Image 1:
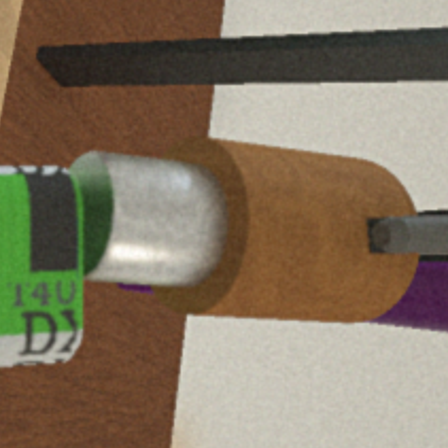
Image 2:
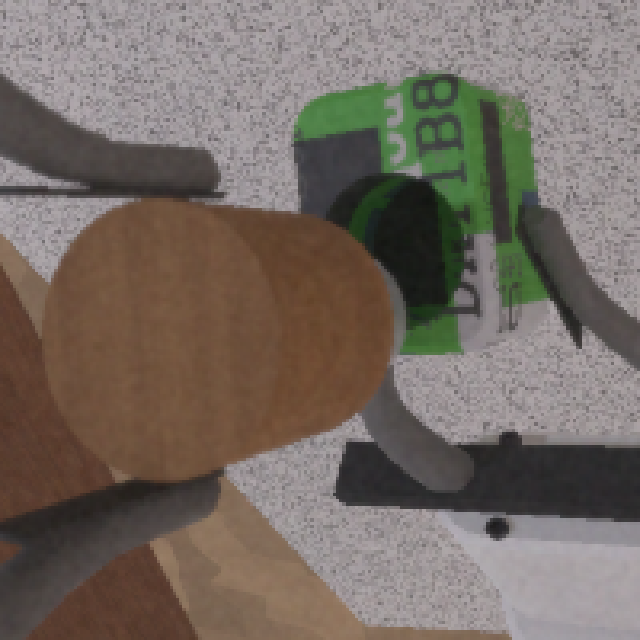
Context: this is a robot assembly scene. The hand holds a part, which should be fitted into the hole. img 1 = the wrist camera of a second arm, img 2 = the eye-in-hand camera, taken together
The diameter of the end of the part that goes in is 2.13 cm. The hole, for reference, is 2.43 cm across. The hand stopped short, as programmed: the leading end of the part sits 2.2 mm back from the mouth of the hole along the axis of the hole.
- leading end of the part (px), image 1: (82, 214)
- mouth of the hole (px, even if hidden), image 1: (47, 256)
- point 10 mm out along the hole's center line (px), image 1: (99, 254)
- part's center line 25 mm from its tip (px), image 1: (211, 226)
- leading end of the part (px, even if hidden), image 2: (342, 318)
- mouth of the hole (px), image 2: (388, 251)
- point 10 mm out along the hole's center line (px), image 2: (358, 253)
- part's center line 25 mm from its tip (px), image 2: (270, 325)
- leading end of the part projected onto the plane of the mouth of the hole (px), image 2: (348, 317)
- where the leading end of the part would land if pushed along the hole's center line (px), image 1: (69, 214)
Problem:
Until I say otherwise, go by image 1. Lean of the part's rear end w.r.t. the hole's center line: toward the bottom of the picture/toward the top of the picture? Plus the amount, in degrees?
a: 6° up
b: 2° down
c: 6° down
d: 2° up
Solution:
c
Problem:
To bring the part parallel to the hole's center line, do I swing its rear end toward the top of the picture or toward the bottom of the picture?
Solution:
up
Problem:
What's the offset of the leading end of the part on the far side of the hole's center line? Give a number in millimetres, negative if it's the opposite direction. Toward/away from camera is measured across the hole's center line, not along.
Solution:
-10
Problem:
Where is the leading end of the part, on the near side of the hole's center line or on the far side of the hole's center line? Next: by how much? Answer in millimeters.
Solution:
10 mm to the near side
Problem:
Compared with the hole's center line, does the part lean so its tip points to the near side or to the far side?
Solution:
near side
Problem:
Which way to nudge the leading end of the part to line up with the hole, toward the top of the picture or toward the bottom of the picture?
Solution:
down
